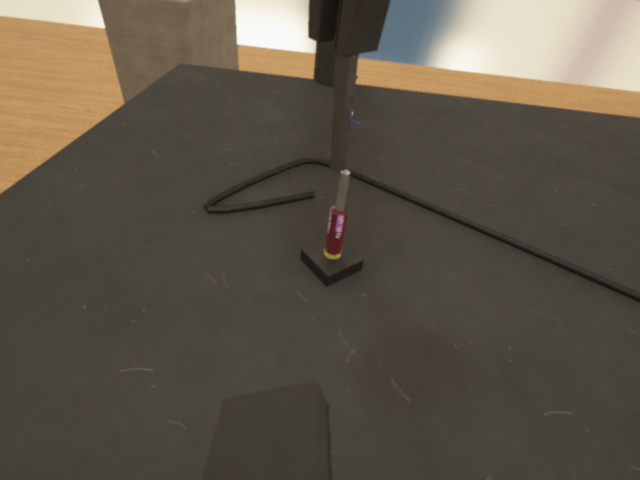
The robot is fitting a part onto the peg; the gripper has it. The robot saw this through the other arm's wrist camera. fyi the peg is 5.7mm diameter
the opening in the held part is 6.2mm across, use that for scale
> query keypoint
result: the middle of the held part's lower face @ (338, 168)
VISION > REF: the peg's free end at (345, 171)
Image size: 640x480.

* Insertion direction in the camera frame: [-0.09, 0.76, 0.64]
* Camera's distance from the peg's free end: 22.3 cm
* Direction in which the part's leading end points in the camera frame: [-0.05, 0.86, 0.50]
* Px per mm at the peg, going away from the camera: 0.8
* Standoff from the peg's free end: 3.7 mm
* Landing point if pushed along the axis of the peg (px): (337, 174)
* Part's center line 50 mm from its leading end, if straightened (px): (350, 81)
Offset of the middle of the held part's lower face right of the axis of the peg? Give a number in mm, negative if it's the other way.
-4.8
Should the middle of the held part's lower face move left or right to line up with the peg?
Right
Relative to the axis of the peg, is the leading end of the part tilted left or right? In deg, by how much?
Right, 3.8°
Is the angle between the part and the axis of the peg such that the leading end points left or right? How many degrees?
Right, 3.8°
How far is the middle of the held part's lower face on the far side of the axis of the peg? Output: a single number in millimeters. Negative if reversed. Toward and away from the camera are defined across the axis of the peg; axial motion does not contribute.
-4.9
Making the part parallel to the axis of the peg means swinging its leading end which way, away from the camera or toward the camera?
Away
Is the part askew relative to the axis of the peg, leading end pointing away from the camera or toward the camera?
Toward
